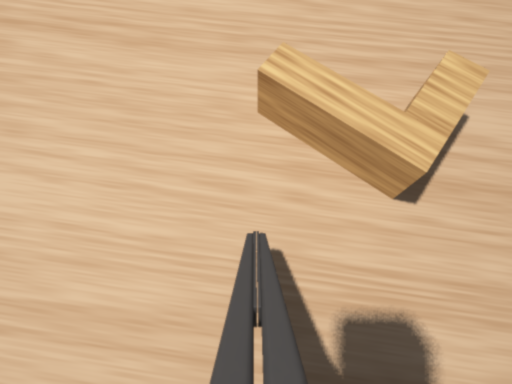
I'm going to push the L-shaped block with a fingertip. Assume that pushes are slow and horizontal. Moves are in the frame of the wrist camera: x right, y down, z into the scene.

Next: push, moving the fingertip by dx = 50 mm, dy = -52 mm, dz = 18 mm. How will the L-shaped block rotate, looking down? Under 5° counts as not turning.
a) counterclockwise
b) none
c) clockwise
b

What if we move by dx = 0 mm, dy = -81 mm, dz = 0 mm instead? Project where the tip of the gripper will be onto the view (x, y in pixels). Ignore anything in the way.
[256, 31]

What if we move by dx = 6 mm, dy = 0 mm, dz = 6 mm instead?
[270, 238]

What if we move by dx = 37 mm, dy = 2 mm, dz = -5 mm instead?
[354, 247]

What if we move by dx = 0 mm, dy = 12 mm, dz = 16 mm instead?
[256, 261]
